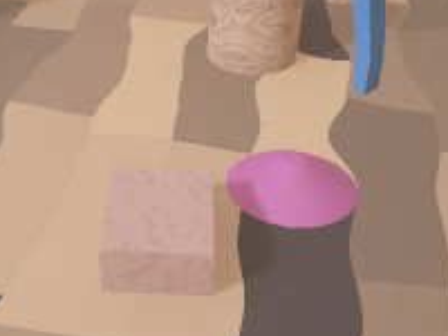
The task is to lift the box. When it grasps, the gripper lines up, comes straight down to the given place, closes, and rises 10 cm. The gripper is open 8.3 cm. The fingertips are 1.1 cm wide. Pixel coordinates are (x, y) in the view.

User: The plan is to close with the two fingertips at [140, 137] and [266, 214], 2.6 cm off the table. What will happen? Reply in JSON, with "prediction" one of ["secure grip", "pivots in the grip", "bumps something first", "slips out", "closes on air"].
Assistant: {"prediction": "closes on air"}
